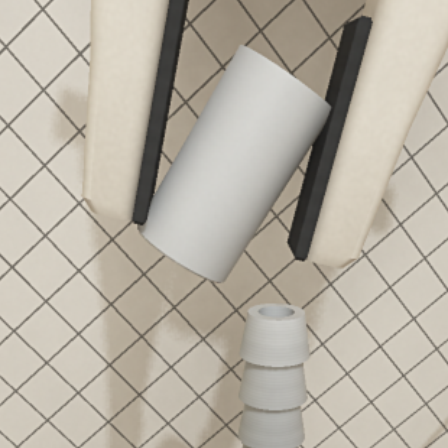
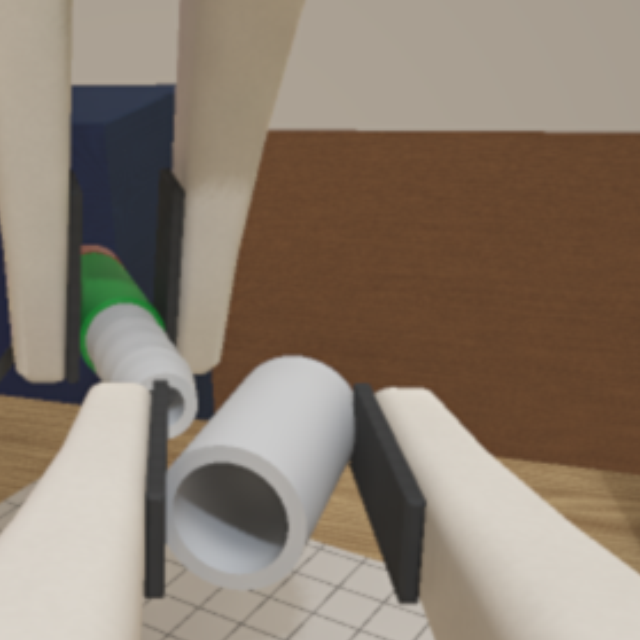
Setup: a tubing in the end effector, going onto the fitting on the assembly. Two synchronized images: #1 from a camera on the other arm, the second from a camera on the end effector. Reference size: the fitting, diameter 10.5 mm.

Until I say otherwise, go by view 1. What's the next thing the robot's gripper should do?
Swing the tubing's rear end 32.0 degrees left and 3.1 degrees toward the camera, pivoting on its leading end. Shift the tubing 13.5 mm right and 1.5 mm away from the camera. Then push it straight on.
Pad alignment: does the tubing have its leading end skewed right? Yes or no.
No
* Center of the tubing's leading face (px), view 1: (180, 254)
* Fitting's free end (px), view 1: (276, 311)
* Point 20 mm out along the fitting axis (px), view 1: (282, 164)
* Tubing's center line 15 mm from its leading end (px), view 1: (240, 156)
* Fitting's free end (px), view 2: (162, 406)
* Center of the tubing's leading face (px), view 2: (298, 416)
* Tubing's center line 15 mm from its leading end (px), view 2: (261, 470)
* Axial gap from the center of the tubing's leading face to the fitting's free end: 8.4 mm
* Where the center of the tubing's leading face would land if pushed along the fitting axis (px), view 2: (275, 391)
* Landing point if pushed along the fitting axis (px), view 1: (181, 313)
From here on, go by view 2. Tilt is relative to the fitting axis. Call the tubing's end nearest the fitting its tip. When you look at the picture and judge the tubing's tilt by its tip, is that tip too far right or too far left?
The tip is too far right.
